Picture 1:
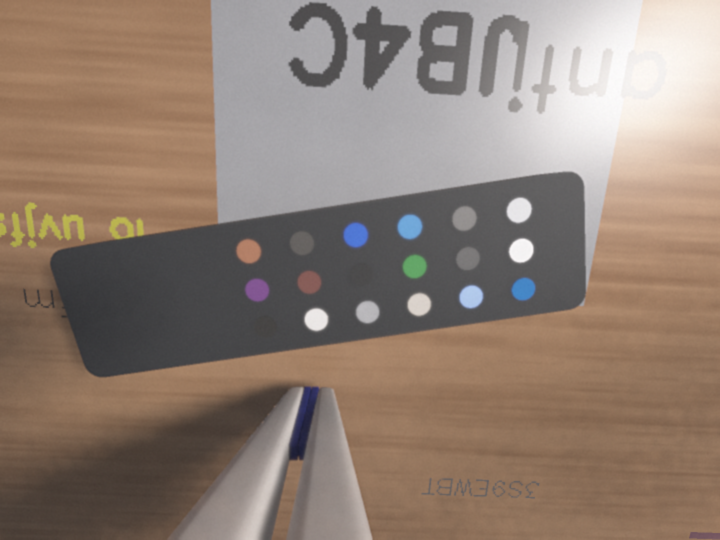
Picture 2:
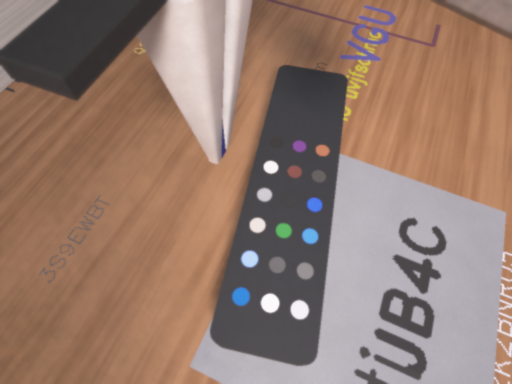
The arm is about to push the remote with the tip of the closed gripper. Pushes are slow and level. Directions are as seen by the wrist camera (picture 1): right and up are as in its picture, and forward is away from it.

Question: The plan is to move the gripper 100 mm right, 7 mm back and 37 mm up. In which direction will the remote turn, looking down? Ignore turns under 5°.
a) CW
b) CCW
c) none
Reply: c

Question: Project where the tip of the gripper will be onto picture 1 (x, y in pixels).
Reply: [613, 286]
